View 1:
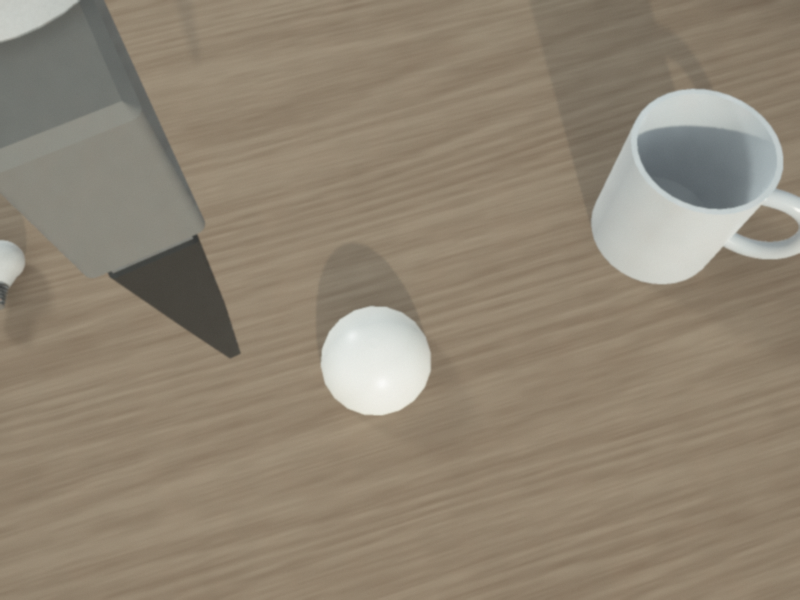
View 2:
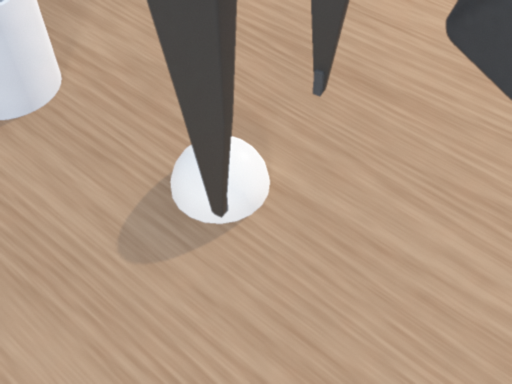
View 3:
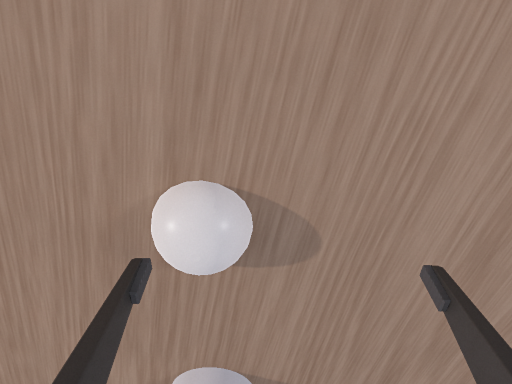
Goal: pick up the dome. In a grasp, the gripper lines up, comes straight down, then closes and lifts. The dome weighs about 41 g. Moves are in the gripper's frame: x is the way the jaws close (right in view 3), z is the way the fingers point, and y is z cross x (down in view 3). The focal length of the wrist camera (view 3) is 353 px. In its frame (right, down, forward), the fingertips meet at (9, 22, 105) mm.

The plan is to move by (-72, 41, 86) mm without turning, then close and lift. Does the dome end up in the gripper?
No

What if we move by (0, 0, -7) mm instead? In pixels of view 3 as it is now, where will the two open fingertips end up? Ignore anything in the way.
(144, 281) and (430, 288)
